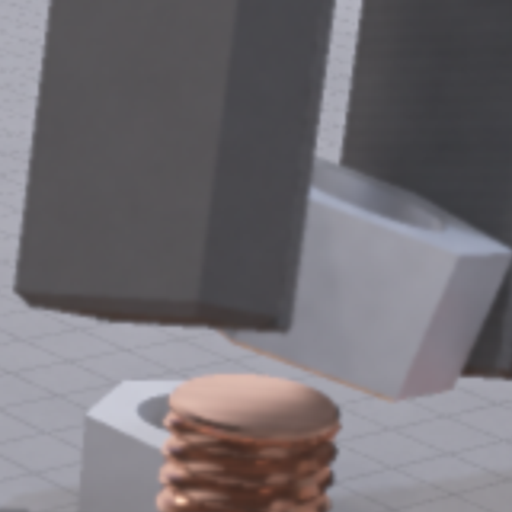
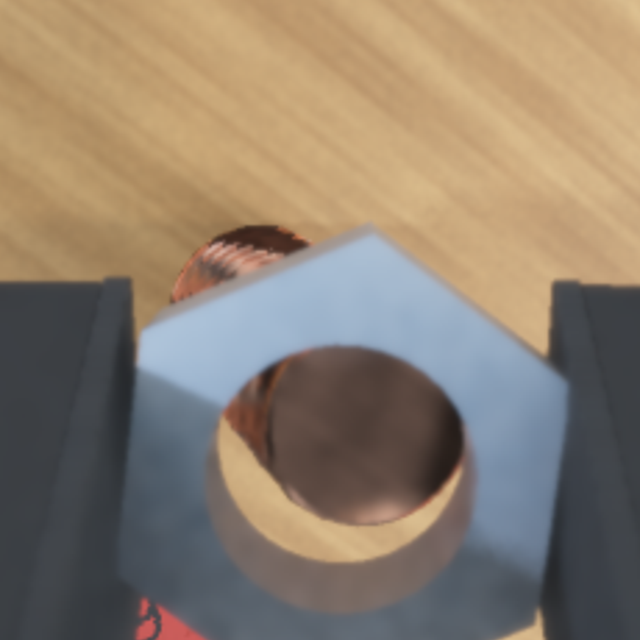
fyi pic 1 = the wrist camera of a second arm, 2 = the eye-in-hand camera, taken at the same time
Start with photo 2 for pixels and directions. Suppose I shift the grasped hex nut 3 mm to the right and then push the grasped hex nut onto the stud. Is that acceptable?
No. Swing the grasped hex nut's rear end 15° to the right and 7° toward the bottom of the picture, pivoting on its leading end. Then make that move, and guide it straight on.
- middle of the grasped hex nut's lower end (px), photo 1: (298, 337)
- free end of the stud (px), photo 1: (255, 401)
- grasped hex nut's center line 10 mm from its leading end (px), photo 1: (357, 196)
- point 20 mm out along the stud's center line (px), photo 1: (288, 102)
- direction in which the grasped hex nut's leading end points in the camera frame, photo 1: [-0.35, 0.87, 0.36]
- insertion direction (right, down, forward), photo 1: [-0.06, 0.89, 0.44]
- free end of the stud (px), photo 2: (373, 424)
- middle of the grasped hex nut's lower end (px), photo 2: (341, 442)
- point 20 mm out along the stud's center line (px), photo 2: (504, 549)
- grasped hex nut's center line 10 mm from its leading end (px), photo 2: (341, 479)
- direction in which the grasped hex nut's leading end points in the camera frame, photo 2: [-0.01, -0.16, 0.99]
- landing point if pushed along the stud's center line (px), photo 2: (320, 420)
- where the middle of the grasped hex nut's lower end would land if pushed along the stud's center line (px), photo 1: (291, 396)
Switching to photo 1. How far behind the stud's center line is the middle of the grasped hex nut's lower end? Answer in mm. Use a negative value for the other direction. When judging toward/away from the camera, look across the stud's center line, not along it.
2
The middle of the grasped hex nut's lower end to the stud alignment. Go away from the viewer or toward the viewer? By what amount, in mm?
toward, 2 mm
